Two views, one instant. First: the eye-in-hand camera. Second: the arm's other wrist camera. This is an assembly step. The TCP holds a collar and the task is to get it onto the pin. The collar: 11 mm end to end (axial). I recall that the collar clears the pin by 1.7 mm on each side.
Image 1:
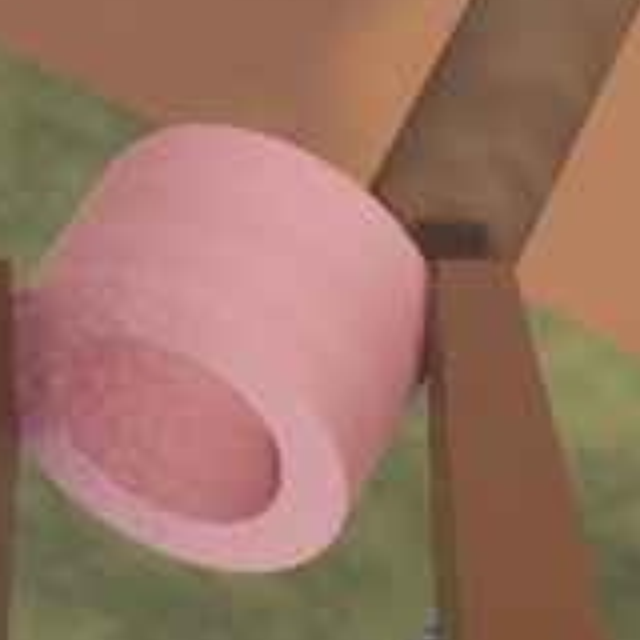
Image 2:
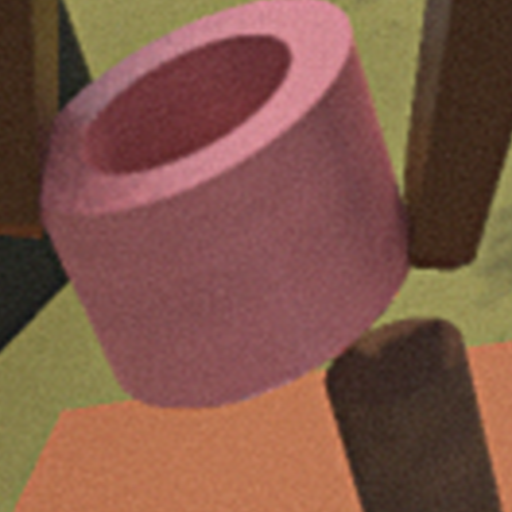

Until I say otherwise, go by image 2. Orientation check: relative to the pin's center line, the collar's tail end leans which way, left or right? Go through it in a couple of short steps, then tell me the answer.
Leading end at (261, 307)
10 mm back along its center line: (191, 122)
If it were straight, that would be at (201, 118)
The difference has a component of 10.5 px left
At about 20.44 px/mm, that's 10.5 / 20.44 = 0.5 mm
Its tail end leans asin(0.5 / 10) = 3° that way, so its leading end points right
Answer: left

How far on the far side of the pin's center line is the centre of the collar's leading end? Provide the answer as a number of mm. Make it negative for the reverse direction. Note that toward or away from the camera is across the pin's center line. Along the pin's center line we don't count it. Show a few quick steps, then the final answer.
Image 2: leading end at (261, 307), pin at (393, 361)
Image 1: leading end at (270, 266), pin at (429, 251)
Let g be the gap along the axis, d the offset away from image 2's camera, and s the offset to the right in image 2
s ≈ -5.9 mm
In image 2 it looks 4.8 mm out along the axis: 0.87 g + 0.49 d + 0.01 s = 4.8
In image 1 it looks 4.0 mm out along the axis: 0.75 g - 0.6 d - 0.28 s = 4.0
Solving: g = 4.6 mm, d = 1.8 mm
Answer: 1.8

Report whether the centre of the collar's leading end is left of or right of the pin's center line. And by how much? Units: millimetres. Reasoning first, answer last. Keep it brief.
Leading end at (261, 307), pin at (393, 361)
Gap along the axis ≈ 4.5 mm
Pushed straight on, it lands at (285, 383)
Its miss has a component of 109.7 px left
Scale that way ≈ 18.45 px/mm
Offset = 109.7 / 18.45 = 5.9 mm
Answer: left, 5.9 mm
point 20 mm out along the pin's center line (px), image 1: (268, 567)
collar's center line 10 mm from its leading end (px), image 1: (174, 416)
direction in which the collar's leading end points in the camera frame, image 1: [0.44, -0.62, 0.65]
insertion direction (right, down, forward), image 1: [0.40, -0.63, 0.67]
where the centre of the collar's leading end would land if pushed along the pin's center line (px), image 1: (306, 202)

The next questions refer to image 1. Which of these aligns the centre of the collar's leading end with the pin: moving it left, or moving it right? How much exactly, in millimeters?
right, 6.1 mm

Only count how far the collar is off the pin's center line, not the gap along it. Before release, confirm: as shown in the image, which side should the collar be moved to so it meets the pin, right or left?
Right
